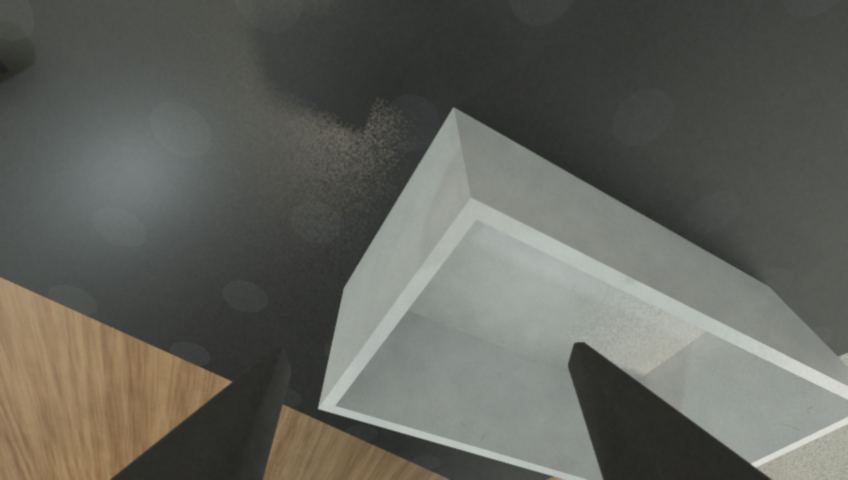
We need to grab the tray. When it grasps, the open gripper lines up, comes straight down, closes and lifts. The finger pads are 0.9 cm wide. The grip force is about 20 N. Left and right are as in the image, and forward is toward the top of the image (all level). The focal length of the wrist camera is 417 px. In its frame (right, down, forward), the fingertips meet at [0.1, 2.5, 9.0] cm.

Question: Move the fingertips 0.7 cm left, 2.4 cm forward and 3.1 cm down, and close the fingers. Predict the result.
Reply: A finger hits the tray on the way in.

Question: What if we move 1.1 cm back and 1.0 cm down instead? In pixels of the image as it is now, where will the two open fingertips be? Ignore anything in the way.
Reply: [306, 355] and [550, 350]

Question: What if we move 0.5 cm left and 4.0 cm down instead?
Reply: [304, 248] and [513, 243]

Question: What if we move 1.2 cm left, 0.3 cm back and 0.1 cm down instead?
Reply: [238, 364] and [514, 358]

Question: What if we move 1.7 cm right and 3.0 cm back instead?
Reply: [377, 432] and [613, 427]

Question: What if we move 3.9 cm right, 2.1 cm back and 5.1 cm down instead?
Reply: [450, 275] and [627, 272]

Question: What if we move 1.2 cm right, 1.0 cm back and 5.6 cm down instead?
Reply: [370, 242] and [550, 238]

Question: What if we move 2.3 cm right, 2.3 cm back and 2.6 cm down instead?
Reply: [400, 334] and [604, 330]

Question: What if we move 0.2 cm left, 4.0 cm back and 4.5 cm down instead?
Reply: [334, 327] and [505, 324]
